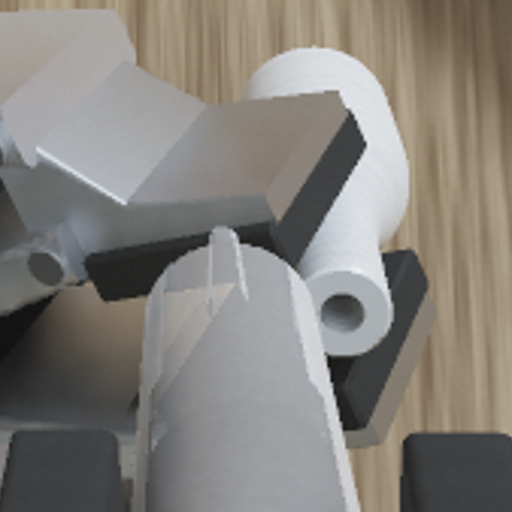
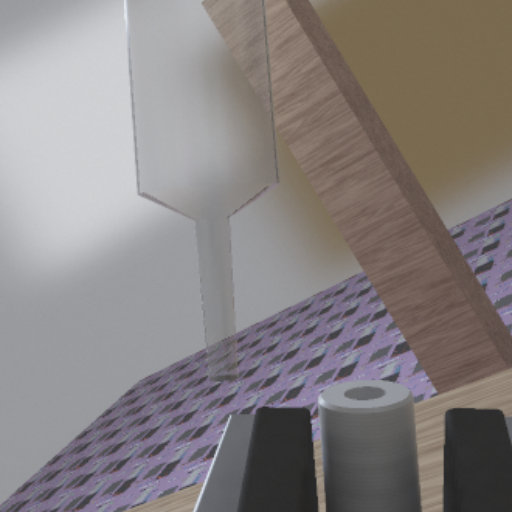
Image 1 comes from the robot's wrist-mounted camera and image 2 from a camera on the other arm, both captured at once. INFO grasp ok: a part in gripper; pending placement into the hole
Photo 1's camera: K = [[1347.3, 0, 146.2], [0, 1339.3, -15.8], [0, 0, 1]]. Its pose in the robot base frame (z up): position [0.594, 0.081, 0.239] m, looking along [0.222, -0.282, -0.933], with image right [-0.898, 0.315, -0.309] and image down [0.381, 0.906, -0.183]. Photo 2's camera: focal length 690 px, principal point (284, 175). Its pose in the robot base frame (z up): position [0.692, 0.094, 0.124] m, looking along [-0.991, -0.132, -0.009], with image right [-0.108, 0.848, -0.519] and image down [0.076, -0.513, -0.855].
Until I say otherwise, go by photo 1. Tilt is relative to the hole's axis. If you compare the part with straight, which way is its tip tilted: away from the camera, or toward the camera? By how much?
Away from the camera, 1.9 degrees
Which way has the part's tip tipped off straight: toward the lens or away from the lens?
Away from the lens, by 1.9°.
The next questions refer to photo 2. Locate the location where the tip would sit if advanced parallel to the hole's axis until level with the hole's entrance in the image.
(227, 421)
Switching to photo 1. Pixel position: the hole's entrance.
(342, 313)
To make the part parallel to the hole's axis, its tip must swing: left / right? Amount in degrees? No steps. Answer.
Right, 2.7°
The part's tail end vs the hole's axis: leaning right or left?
Right
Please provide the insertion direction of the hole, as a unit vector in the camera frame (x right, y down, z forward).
[0.07, -0.22, 0.97]
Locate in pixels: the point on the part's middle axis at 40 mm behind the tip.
(240, 455)
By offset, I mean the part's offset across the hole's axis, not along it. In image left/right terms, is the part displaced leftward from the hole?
Yes
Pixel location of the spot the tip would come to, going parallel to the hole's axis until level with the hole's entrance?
(224, 223)
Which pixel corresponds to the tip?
(223, 240)
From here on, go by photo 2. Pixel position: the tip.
(223, 377)
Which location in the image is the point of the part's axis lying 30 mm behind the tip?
(201, 80)
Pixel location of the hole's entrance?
(364, 393)
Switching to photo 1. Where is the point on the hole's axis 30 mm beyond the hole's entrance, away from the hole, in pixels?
(368, 483)
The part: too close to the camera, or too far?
Too close
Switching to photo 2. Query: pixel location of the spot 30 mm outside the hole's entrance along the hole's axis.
(344, 115)
